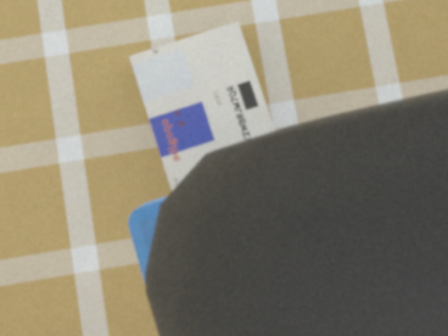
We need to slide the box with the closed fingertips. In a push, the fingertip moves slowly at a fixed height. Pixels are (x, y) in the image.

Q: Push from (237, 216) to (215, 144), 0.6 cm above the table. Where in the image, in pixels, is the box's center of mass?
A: (207, 113)

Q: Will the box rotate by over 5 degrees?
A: No.
